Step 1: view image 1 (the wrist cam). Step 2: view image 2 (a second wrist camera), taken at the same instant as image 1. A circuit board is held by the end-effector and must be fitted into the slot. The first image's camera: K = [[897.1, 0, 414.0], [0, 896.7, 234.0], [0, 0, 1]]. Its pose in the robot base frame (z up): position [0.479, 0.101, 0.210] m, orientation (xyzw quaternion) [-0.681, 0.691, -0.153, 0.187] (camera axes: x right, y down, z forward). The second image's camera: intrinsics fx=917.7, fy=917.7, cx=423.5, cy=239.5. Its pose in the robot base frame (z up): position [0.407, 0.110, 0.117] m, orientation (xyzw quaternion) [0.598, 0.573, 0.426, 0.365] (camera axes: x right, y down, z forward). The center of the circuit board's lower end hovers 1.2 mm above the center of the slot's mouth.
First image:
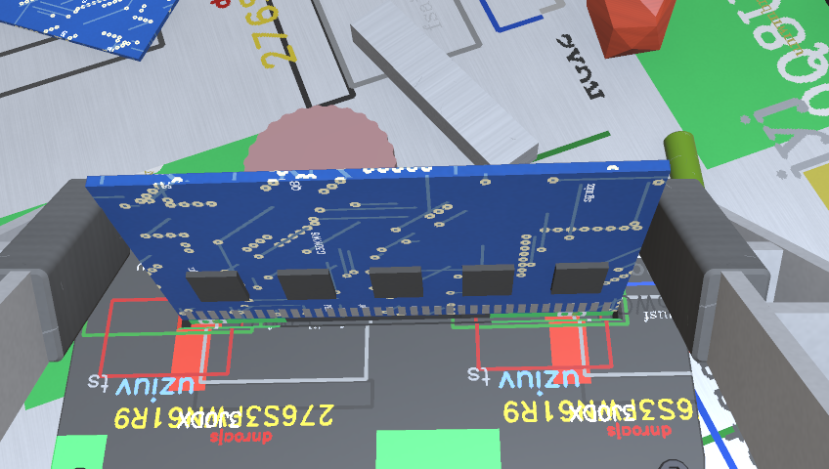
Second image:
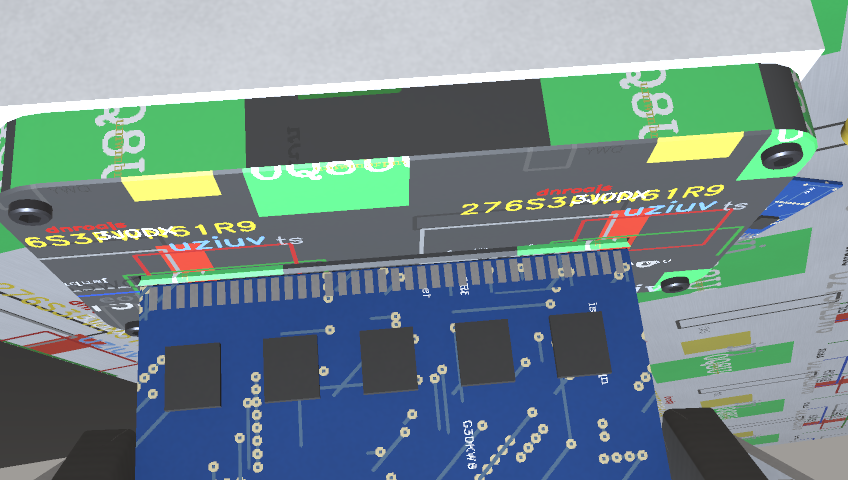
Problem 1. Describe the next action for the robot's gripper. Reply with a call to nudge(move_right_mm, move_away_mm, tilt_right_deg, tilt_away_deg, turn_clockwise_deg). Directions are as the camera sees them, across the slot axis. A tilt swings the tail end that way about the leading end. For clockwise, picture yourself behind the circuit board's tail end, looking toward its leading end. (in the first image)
nudge(-0.1, 0.1, 0, 0, 0)
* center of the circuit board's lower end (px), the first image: x=397, y=311
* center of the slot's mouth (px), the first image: x=397, y=314
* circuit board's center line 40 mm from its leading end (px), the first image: x=377, y=192
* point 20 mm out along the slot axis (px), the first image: x=388, y=263
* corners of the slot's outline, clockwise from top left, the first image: x=184, y=311, x=614, y=301, x=616, y=317, x=182, y=326
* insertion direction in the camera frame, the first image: [0.05, 0.47, 0.88]
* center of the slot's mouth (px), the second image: x=387, y=261
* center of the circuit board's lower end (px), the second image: x=387, y=268
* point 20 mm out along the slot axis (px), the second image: x=398, y=390
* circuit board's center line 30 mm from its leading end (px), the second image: x=403, y=469
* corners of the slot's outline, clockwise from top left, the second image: x=138, y=277, x=629, y=238, x=625, y=245, x=143, y=283
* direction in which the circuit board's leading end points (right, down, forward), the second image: [-0.09, -0.92, 0.37]
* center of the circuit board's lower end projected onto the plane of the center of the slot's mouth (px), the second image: x=386, y=261
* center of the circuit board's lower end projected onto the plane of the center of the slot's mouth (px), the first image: x=397, y=314

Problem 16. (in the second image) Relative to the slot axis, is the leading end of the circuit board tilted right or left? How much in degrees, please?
0°
